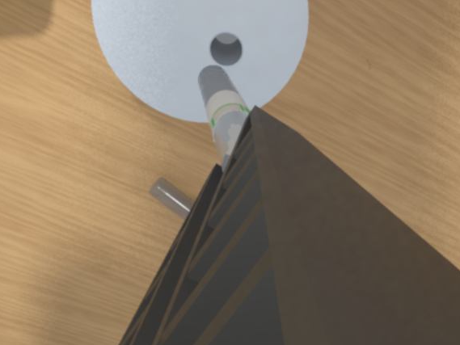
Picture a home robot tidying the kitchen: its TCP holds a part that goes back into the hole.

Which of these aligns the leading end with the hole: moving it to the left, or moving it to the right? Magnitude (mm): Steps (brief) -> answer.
Leading end at [213, 80], hole at [226, 50]
Gap along the axis ≈ 11.9 mm
Pushed straight in, it lands at [214, 72]
Its miss has a component of 13.5 px to the left
Scale that way ≈ 2.64 px/mm
Offset = 13.5 / 2.64 = 5.1 mm
Answer: right, 5.1 mm
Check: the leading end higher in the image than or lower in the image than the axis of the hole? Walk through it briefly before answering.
Leading end at [213, 80], hole at [226, 50]
Gap along the axis ≈ 11.9 mm
Pushed straight in, it lands at [214, 72]
Its miss has a component of 22.5 px toward the bottom of the picture
Scale that way ≈ 2.69 px/mm
Offset = 22.5 / 2.69 = 8.4 mm
Answer: lower
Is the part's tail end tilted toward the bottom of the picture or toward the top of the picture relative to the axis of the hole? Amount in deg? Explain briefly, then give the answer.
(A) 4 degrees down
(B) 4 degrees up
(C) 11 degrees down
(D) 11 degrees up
Leading end at [213, 80]
50 mm back along its center line: [225, 109]
If it were straight, that would be at [208, 122]
The difference has a component of 12.5 px toward the top of the picture
At about 3.42 px/mm, that's 12.5 / 3.42 = 3.7 mm
Its tail end leans asin(3.7 / 50) = 4° that way, so its leading end points toward the bottom of the picture
Answer: B
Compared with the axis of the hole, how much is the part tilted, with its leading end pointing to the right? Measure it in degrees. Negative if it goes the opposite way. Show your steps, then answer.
Leading end at [213, 80]
50 mm back along its center line: [225, 109]
If it were straight, that would be at [208, 122]
The difference has a component of 17.8 px to the right
At about 3.52 px/mm, that's 17.8 / 3.52 = 5.1 mm
Its tail end leans asin(5.1 / 50) = 6° that way, so its leading end points to the left
Answer: -6
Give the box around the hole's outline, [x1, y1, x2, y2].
[210, 33, 242, 66]
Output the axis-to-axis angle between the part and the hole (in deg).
7 degrees
